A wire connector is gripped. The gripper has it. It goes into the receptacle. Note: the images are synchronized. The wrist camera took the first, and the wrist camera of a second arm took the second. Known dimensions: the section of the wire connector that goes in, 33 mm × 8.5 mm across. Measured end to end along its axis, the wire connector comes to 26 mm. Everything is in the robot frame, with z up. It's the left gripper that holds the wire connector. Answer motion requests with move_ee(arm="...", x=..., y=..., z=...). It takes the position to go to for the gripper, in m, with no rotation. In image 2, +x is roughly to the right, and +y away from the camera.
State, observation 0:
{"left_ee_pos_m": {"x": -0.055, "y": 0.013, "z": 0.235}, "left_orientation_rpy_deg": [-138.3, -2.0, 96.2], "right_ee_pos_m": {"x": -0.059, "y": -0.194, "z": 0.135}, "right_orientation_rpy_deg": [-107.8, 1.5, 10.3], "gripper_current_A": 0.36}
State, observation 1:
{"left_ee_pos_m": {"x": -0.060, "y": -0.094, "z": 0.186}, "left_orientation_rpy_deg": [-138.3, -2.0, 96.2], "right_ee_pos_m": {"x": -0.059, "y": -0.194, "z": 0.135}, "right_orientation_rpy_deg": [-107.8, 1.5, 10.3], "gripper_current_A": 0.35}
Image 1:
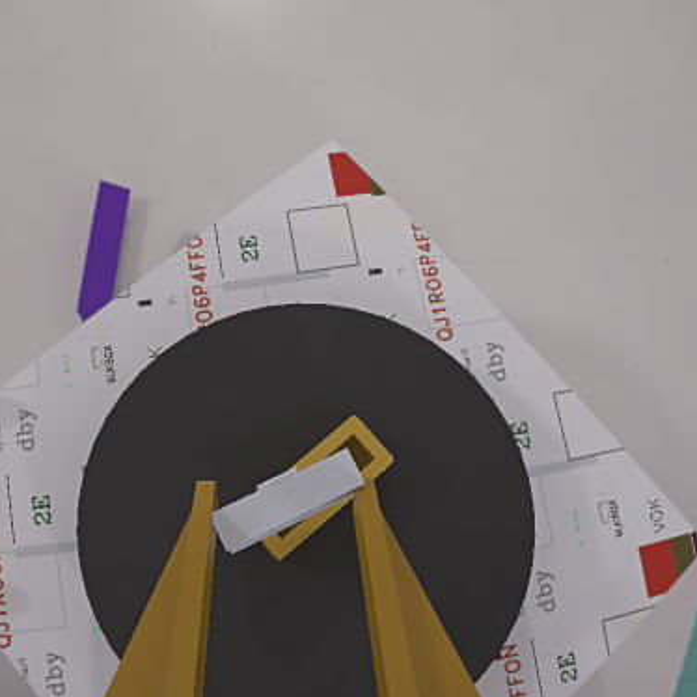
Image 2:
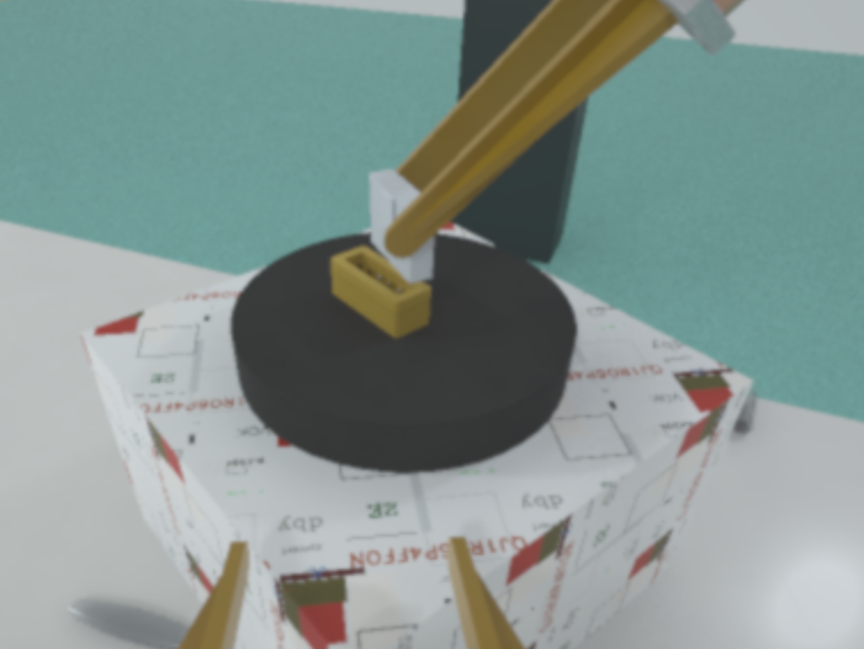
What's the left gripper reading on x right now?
-0.060 m
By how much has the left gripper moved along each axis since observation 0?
{"x": -0.005, "y": -0.107, "z": -0.049}
